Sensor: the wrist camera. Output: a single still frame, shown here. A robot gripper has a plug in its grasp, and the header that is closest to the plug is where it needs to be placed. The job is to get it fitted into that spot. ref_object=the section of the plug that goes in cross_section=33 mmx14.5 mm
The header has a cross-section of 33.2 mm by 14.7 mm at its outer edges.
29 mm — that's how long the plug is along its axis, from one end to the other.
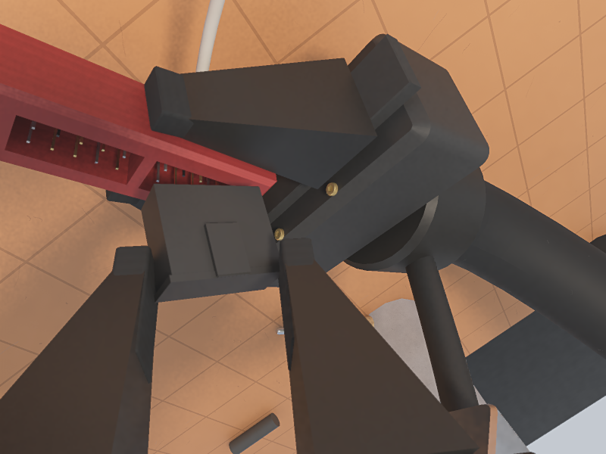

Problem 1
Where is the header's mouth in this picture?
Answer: (196, 190)

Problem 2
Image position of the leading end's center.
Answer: (201, 196)

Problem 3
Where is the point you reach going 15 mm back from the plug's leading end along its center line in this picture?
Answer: (212, 241)

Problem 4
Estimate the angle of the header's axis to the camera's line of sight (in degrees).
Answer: 52

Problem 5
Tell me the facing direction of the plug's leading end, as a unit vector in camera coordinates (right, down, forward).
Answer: [-0.28, -0.89, 0.36]

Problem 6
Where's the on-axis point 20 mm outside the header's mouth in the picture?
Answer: (197, 241)

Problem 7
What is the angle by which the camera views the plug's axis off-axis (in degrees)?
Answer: 62

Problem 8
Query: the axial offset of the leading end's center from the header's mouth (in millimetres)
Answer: 9

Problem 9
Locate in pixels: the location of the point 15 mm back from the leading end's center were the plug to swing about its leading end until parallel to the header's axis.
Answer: (202, 238)

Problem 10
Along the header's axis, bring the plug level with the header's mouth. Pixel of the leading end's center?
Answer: (201, 174)

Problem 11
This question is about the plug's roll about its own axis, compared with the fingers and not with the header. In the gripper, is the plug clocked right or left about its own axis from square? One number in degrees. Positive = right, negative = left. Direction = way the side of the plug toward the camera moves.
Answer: 25

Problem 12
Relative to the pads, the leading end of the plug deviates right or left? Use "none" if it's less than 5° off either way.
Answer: Left

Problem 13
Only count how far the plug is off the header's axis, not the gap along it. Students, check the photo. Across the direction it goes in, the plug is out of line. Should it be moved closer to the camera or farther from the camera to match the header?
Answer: Farther

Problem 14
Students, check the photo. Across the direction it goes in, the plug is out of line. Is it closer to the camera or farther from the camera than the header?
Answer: Closer

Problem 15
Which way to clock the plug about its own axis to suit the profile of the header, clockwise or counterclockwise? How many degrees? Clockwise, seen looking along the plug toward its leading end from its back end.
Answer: 8° clockwise

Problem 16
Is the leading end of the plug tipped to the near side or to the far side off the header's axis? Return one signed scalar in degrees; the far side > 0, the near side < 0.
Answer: -8

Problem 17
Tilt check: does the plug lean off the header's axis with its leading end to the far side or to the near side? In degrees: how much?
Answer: 8° to the near side
